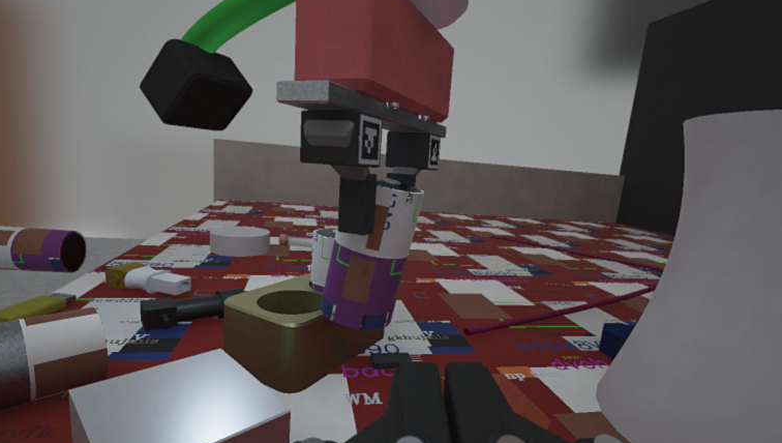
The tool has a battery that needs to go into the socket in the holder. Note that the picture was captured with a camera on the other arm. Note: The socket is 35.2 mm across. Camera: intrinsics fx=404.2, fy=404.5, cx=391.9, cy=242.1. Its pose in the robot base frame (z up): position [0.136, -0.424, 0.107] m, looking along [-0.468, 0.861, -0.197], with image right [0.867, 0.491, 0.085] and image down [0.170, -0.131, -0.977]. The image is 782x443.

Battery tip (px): (356, 312)
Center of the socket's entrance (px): (293, 301)
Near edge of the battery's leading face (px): (357, 330)
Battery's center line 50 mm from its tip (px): (381, 207)
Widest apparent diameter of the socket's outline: 71 px
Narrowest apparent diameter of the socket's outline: 24 px
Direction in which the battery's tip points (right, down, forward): [-0.24, 0.94, 0.25]
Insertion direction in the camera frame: [-0.09, 0.98, 0.20]
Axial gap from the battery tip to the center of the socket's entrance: 4.4 mm
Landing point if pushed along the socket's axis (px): (355, 321)
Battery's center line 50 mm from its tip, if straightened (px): (363, 203)
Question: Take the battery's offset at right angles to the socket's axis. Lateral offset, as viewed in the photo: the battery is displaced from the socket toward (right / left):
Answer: Right
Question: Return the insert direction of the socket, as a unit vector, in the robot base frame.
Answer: [0.00, 0.00, -1.00]
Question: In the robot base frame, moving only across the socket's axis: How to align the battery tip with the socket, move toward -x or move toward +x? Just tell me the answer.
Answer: -x
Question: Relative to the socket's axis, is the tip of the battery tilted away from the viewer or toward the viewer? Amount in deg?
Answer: Away, 5°
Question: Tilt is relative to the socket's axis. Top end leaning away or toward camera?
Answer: toward
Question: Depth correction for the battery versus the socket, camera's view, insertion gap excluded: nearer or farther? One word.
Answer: farther
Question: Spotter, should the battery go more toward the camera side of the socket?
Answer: No
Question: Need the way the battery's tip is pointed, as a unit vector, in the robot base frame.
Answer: [-0.16, -0.03, -0.99]
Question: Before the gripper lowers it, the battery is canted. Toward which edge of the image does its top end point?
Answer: Right
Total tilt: 9°
